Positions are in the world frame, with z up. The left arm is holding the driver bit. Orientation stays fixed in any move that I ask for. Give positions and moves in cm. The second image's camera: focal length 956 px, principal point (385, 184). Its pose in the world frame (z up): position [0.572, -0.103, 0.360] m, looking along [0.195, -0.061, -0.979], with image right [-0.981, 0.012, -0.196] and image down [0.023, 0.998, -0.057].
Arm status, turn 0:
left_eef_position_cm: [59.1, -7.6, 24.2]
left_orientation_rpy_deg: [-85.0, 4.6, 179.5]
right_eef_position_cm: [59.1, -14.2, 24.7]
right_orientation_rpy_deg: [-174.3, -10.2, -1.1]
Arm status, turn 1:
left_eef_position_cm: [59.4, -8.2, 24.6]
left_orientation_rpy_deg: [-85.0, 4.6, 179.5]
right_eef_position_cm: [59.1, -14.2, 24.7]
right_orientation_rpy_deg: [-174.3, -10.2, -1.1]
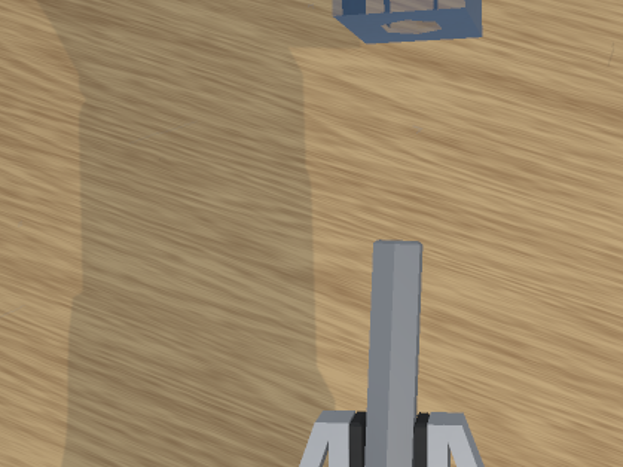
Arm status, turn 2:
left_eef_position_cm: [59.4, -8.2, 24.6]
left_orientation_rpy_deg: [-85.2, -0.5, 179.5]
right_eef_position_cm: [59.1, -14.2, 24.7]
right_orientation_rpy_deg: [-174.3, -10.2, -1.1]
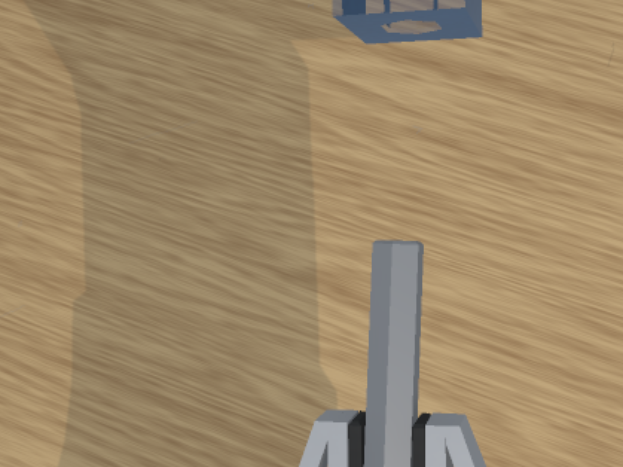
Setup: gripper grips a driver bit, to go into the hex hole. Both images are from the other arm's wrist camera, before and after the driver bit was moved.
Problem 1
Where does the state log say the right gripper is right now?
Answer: [59.1, -14.2, 24.7]
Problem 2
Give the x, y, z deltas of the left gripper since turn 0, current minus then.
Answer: [0.3, -0.6, 0.4]
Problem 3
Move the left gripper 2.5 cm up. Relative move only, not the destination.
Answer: [0.0, 0.0, 2.5]
